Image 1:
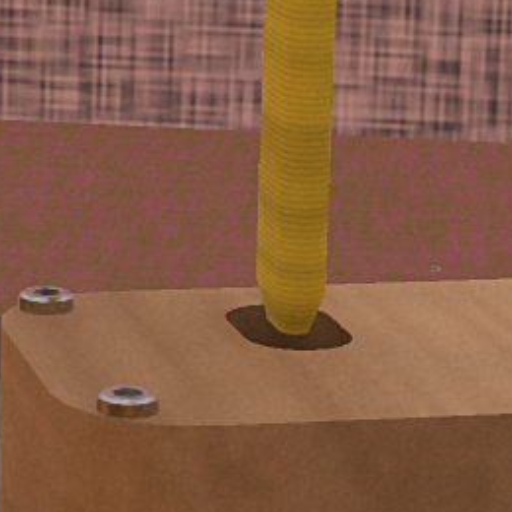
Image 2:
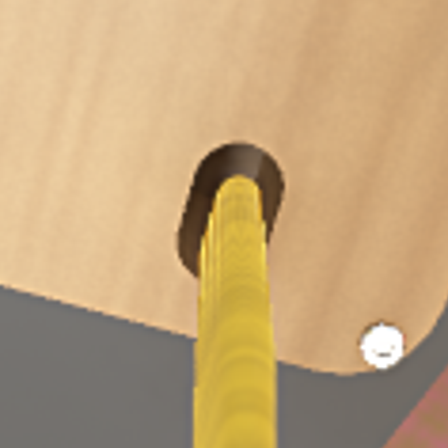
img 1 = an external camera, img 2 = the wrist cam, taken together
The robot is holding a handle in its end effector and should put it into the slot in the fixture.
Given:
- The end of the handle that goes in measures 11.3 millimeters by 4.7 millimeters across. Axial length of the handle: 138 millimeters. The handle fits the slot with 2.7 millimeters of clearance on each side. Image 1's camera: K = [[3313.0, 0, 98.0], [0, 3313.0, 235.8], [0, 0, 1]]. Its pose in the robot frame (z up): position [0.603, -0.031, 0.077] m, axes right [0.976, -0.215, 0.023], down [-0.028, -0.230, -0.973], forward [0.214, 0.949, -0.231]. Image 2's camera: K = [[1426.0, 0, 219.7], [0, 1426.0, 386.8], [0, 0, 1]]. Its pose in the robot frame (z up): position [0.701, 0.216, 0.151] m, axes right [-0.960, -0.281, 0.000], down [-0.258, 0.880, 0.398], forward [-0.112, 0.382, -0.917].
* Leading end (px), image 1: (288,325)
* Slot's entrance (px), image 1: (288,326)
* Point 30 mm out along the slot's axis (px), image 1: (300,11)
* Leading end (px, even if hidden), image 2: (229,215)
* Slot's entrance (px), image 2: (229,215)
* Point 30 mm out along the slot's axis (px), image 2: (231,308)
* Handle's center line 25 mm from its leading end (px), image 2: (231,291)
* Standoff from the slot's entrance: 0.2 mm
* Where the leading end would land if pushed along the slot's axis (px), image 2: (229,215)
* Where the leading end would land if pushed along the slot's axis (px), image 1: (288,326)

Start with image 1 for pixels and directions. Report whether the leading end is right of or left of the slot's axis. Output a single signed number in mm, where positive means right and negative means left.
0.0
